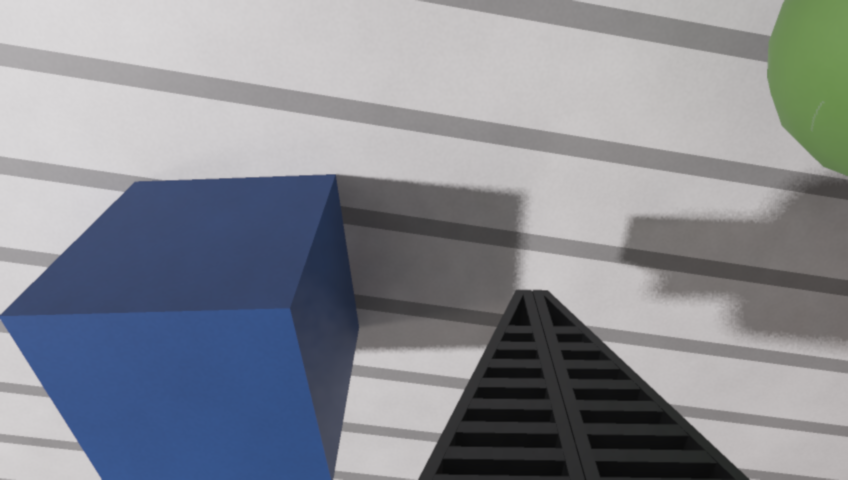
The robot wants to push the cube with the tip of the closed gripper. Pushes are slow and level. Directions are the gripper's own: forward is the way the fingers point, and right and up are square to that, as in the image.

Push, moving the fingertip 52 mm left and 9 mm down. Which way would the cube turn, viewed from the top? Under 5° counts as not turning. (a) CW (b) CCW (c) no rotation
c

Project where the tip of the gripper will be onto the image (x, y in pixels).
(282, 344)

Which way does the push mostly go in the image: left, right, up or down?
left

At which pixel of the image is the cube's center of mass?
(227, 323)

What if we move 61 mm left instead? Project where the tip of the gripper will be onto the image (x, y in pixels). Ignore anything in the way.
(234, 312)

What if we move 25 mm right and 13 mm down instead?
(637, 365)
